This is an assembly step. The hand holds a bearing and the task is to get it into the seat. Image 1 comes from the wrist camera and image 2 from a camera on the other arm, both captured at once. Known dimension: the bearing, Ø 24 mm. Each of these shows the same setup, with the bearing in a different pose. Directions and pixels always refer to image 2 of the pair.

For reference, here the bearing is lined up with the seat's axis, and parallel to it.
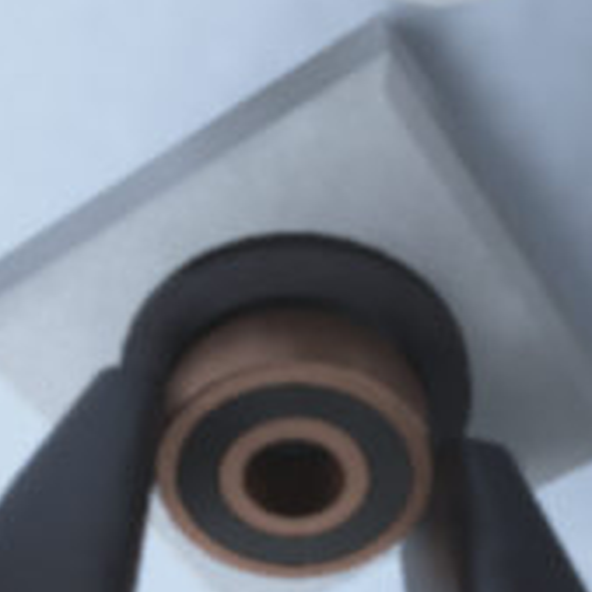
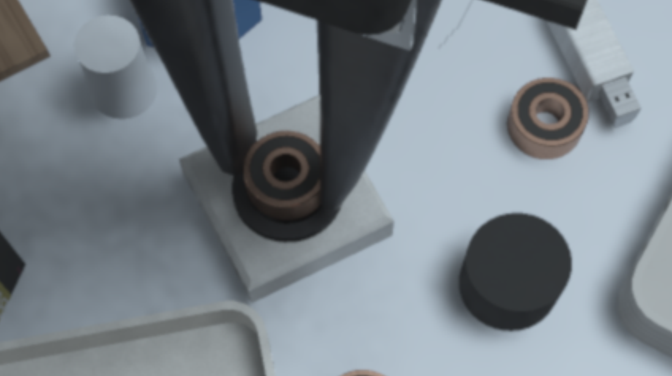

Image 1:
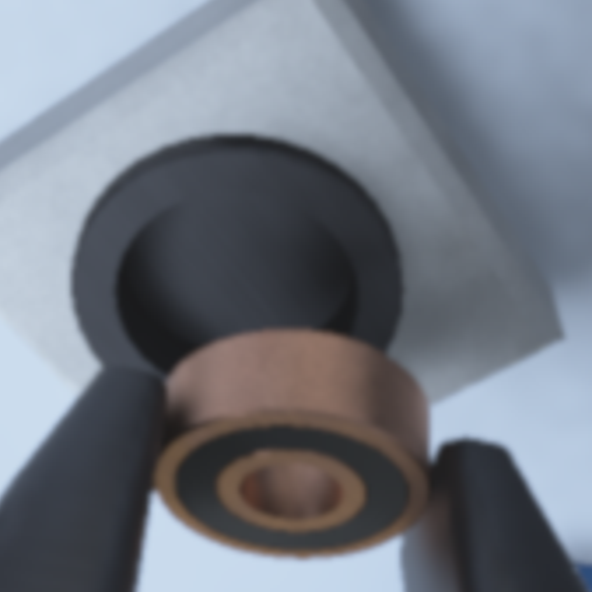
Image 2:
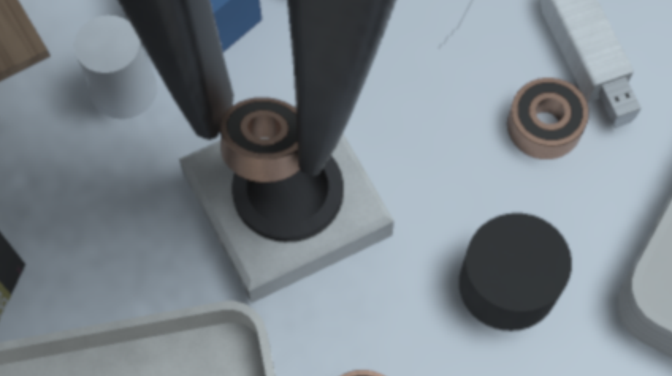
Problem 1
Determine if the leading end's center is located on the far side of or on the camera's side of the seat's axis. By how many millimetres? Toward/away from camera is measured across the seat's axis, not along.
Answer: Far side, 3.2 mm

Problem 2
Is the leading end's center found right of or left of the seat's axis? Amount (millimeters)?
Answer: Left, 5.4 mm
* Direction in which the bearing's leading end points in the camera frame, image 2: [-0.08, 0.49, 0.87]

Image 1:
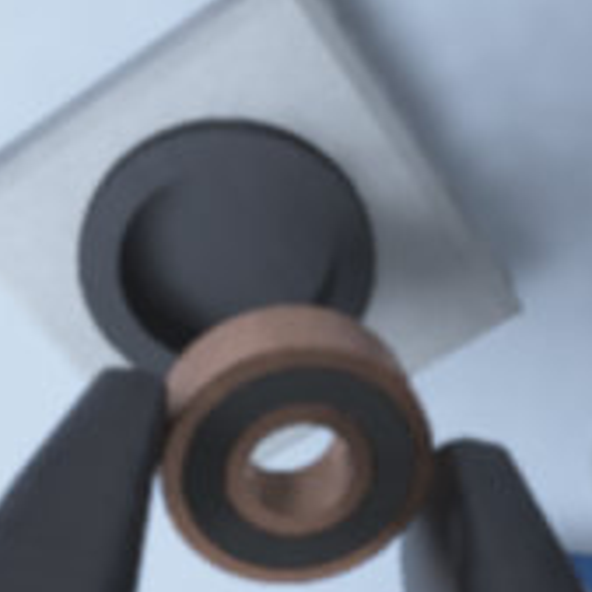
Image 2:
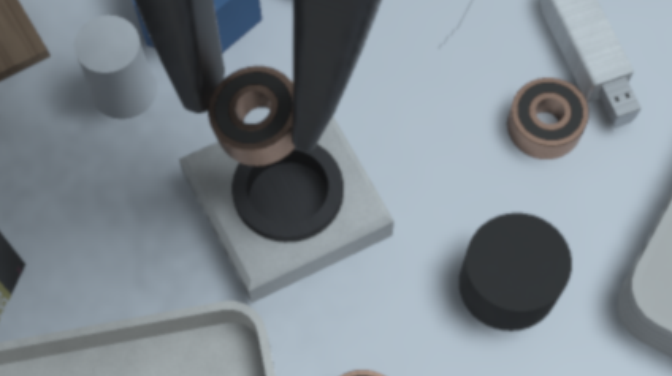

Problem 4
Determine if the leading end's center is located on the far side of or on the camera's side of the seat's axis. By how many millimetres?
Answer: Far side, 3.4 mm

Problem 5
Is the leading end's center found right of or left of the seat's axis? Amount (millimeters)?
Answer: Left, 5.4 mm
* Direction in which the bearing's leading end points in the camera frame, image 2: [0.14, 0.19, 0.97]

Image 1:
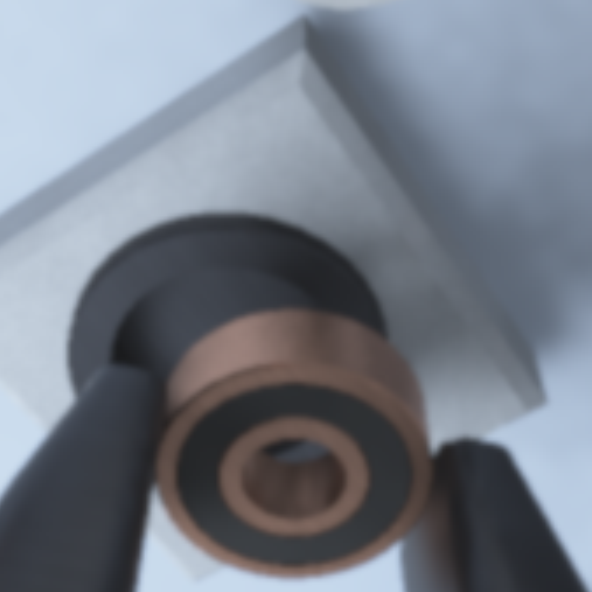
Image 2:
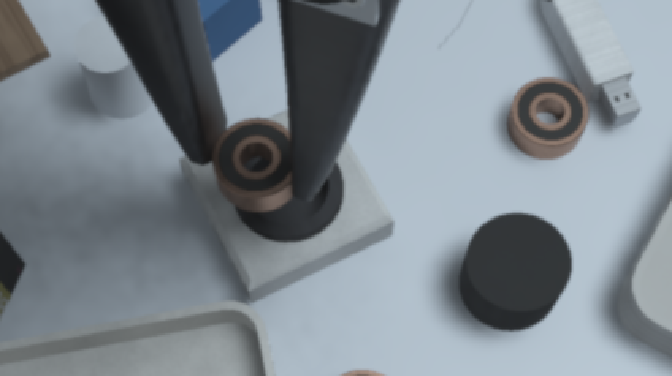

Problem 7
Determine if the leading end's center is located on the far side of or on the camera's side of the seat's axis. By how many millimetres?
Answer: Camera's side, 2.5 mm

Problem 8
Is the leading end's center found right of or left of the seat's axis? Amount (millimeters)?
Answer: Left, 7.6 mm
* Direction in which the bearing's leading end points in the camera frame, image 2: [0.00, 0.23, 0.97]

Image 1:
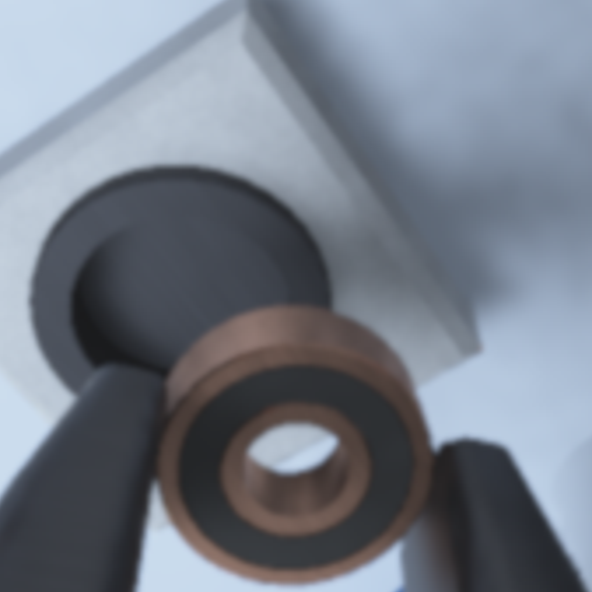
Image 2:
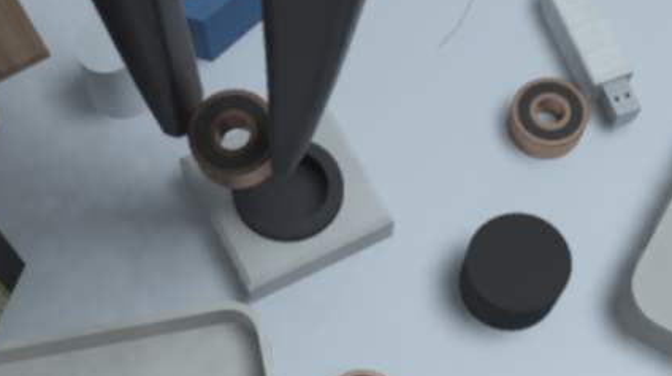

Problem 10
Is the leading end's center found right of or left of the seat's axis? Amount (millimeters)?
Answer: Left, 12.0 mm
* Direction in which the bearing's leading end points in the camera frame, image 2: [0.07, 0.11, 0.99]
